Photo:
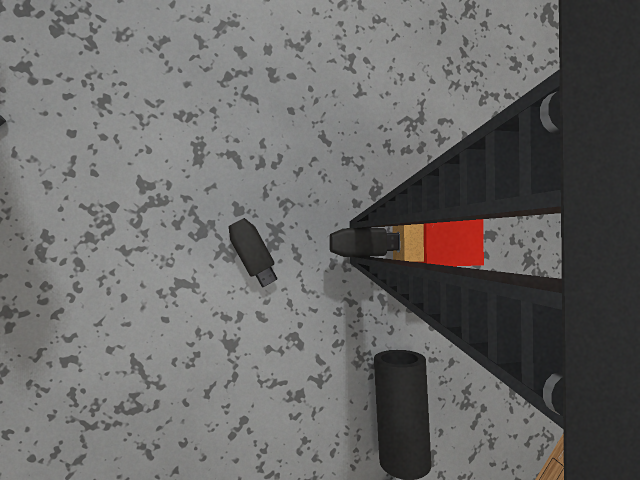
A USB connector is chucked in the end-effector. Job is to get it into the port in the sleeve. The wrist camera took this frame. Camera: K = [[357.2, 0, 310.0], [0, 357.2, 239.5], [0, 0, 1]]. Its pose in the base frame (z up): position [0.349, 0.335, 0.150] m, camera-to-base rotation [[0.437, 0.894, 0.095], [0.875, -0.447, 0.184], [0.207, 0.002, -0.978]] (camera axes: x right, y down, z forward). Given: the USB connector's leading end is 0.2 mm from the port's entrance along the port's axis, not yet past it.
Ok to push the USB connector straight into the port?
Yes. It's lined up and straight, so push it straight in.
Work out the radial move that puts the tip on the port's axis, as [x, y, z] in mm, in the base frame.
[0.1, -0.1, 0.1]
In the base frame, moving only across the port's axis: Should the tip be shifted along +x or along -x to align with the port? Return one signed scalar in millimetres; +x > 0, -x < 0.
0.1
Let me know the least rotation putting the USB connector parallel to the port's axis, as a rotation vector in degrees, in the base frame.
[0, 0, 0]
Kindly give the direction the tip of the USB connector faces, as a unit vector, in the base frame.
[0.43, 0.90, 0.00]
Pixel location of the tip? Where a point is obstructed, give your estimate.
[397, 241]
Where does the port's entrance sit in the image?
[398, 242]
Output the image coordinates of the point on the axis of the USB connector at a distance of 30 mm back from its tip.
[335, 242]
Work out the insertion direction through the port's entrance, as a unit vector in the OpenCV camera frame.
[0.98, -0.02, 0.21]
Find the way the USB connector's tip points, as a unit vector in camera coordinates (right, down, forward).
[0.98, -0.02, 0.21]
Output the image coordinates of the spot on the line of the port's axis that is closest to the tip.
[397, 242]
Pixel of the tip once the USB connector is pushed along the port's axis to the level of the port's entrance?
[398, 241]
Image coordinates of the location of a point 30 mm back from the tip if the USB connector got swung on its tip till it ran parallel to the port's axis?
[335, 242]
